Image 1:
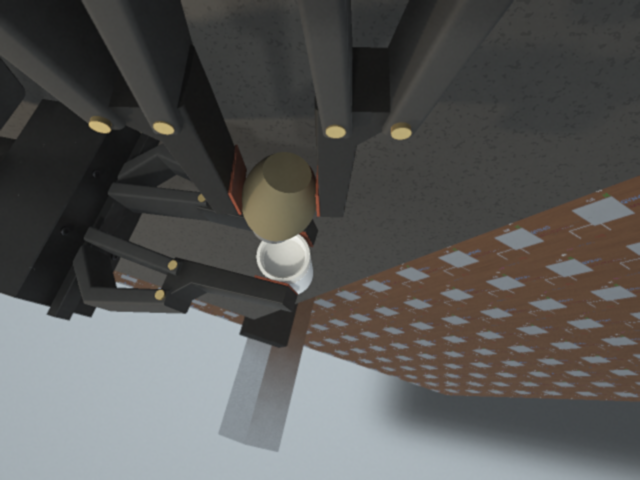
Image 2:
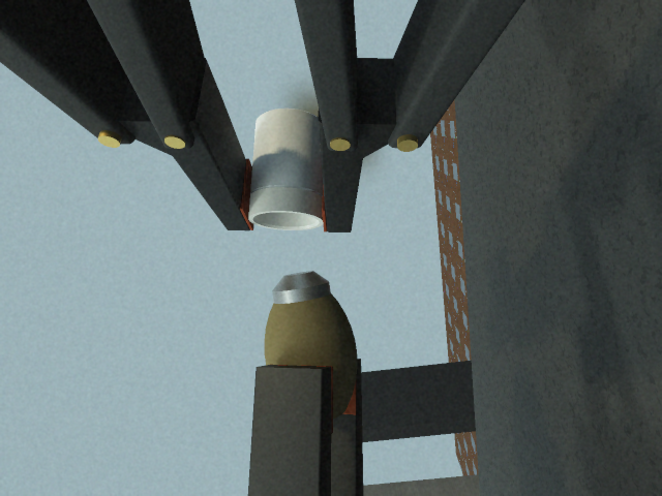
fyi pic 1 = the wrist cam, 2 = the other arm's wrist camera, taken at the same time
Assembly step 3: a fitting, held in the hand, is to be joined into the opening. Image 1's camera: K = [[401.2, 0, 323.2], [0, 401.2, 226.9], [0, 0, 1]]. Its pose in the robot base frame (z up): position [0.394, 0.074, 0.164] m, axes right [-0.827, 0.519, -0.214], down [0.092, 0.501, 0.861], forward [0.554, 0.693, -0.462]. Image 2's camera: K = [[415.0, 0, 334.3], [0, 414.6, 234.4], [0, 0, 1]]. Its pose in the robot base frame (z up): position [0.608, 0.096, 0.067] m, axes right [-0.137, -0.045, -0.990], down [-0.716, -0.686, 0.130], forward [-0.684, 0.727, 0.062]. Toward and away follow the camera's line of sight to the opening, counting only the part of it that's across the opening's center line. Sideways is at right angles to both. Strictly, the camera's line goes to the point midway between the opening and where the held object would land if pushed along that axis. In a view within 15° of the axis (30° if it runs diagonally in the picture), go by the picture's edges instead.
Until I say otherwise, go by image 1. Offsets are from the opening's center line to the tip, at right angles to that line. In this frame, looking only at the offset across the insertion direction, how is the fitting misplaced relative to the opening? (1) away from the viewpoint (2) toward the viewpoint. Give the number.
1
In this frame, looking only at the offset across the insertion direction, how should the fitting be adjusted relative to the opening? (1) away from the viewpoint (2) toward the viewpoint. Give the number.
2
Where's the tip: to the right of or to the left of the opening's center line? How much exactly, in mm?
Left, 0.2 mm
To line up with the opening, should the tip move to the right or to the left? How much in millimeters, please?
Right, 0.2 mm
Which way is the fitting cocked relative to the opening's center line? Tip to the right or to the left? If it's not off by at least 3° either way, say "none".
Left
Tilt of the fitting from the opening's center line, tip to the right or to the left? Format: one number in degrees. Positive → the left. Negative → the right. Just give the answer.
16
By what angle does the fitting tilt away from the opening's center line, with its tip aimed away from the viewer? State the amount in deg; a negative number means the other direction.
0
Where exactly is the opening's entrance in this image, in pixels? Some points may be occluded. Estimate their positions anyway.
(283, 255)
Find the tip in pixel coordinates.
(271, 228)
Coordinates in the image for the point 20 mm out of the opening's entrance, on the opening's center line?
(277, 241)
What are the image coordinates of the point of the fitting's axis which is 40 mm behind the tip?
(285, 178)
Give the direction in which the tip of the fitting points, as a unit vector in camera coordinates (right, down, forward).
[-0.23, 0.44, 0.87]
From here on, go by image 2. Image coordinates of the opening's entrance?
(286, 221)
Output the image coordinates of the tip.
(298, 273)
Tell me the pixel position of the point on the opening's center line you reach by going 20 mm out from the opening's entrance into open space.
(283, 280)
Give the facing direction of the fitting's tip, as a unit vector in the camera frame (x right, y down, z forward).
[-0.16, -0.99, 0.02]
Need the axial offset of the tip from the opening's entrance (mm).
18.4 mm
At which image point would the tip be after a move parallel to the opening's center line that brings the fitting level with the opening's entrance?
(301, 217)
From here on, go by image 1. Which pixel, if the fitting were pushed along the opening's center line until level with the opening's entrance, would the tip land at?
(277, 241)
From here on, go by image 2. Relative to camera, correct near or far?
Far
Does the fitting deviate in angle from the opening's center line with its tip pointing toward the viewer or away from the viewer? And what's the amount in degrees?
Toward, 11°
